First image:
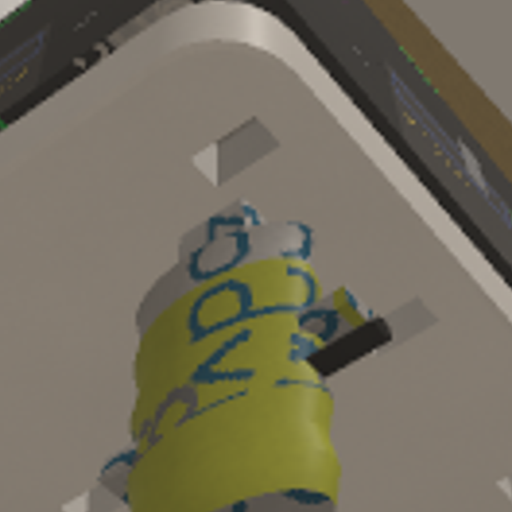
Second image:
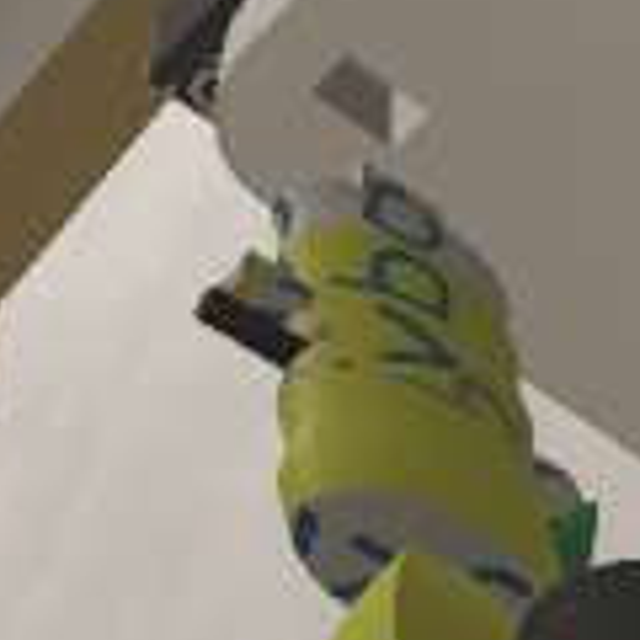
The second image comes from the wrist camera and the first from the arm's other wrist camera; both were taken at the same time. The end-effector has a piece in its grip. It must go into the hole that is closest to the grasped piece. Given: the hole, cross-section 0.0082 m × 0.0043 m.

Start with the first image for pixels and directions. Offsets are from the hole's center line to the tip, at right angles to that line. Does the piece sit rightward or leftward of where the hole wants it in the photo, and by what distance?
Leftward, 1.2 mm
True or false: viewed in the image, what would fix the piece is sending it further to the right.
True
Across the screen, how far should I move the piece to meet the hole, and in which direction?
1.2 mm to the right
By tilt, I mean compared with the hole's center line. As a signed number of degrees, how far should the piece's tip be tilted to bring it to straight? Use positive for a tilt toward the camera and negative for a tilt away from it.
-4°
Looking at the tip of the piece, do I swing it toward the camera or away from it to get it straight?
Away
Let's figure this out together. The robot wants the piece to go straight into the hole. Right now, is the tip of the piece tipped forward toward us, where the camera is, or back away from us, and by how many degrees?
Forward toward us, 4 degrees.
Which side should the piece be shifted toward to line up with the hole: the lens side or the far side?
the lens side
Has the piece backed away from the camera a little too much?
Yes
